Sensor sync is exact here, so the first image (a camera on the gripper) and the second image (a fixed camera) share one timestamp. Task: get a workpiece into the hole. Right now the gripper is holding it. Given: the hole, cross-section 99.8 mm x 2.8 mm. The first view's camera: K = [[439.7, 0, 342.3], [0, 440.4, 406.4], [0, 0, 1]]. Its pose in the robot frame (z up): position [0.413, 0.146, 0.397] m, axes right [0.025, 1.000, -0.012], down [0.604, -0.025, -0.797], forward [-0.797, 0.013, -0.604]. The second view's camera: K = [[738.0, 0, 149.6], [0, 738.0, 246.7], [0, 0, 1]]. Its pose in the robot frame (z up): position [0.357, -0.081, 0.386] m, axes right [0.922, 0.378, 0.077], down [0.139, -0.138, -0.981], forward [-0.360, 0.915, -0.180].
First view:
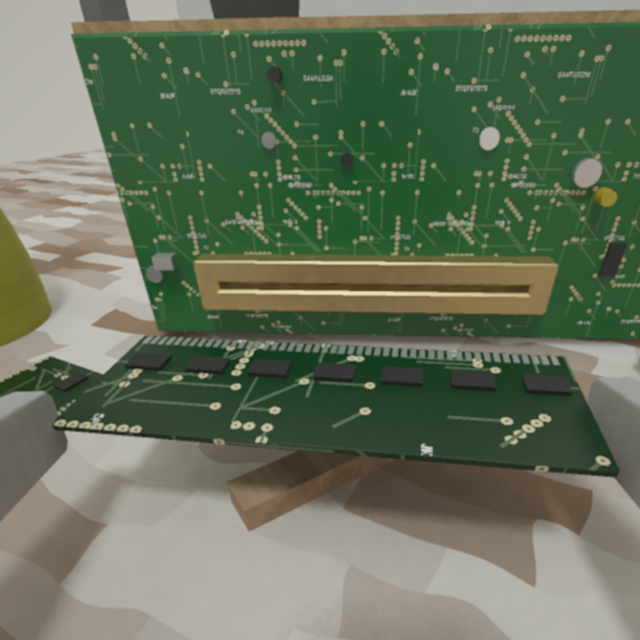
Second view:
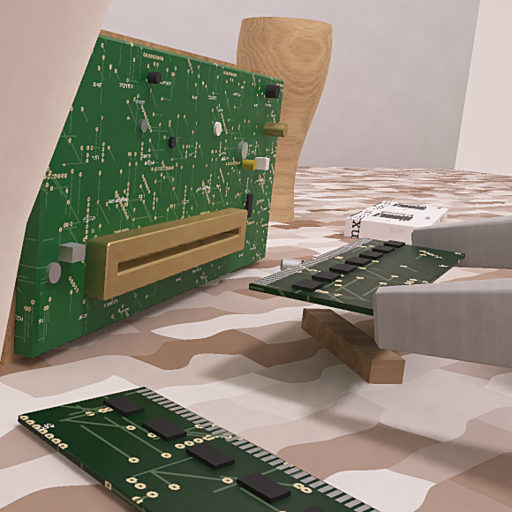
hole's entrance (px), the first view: (371, 288)
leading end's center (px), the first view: (341, 347)
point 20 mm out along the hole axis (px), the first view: (370, 316)
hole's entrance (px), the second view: (190, 246)
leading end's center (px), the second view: (316, 258)
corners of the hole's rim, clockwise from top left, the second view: (121, 263), (239, 228), (238, 235), (121, 272)
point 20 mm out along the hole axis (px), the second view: (244, 255)
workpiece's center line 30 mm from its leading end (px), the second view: (415, 276)
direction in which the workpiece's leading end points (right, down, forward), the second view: [-0.84, -0.16, 0.52]
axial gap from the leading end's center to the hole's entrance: 45.6 mm
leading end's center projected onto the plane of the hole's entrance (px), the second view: (183, 237)
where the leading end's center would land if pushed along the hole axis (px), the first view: (350, 276)
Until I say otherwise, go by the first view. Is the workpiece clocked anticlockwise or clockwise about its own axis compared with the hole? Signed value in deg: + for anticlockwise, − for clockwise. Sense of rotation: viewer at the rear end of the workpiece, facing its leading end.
+1
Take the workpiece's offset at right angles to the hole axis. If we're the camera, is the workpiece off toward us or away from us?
toward us
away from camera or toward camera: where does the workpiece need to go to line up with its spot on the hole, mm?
away from camera, 3.7 mm
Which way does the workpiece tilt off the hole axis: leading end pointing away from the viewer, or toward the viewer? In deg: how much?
0°
